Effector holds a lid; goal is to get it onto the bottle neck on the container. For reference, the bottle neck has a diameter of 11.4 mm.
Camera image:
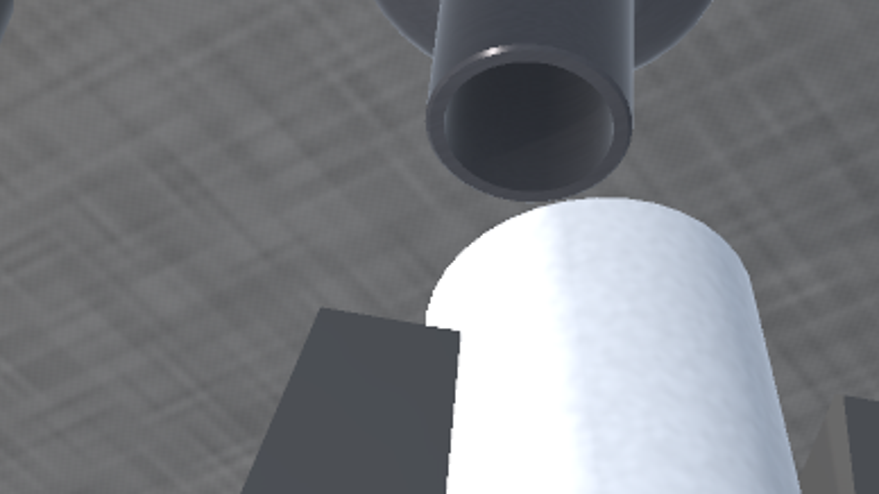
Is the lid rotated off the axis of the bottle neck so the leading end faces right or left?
Left
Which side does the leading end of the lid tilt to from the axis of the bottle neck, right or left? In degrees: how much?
6.7 degrees left
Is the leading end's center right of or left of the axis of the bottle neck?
Right
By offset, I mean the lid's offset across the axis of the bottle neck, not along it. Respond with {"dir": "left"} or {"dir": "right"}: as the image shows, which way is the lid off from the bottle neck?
{"dir": "right"}
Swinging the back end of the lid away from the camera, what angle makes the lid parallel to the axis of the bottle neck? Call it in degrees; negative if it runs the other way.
2.2
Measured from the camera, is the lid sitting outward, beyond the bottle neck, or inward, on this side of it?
Outward
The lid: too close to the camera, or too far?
Too far
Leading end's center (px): (590, 320)
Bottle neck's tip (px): (528, 128)
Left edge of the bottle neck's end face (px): (425, 123)
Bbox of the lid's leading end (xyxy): [426, 194, 753, 436]
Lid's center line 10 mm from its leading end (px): (611, 467)
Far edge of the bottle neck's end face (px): (526, 204)
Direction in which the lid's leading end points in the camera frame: [-0.10, -0.54, 0.83]
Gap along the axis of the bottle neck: 10 mm
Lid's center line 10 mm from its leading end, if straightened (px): (586, 473)
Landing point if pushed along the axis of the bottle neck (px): (593, 186)
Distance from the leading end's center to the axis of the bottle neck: 6 mm
